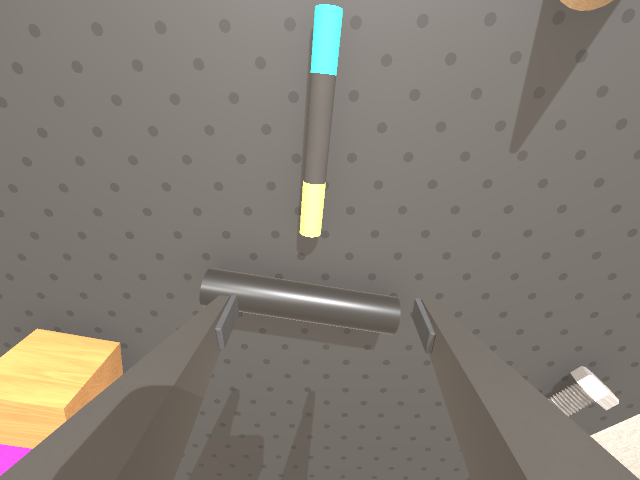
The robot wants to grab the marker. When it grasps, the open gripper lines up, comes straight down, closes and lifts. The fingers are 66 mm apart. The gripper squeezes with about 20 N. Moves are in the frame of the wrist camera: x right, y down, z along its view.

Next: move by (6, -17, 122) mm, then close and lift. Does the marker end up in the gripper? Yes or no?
No

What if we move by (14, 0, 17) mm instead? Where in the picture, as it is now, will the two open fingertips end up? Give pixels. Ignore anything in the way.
(281, 295) and (434, 298)

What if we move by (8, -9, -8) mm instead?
(254, 283) and (442, 286)

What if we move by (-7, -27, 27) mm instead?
(239, 234) and (380, 236)

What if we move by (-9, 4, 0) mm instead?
(213, 313) and (388, 316)

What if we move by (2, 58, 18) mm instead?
(254, 427) and (405, 432)

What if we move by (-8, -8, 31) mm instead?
(240, 274) and (377, 276)

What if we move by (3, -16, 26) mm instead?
(260, 258) and (401, 260)

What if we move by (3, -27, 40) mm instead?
(264, 234) and (393, 236)
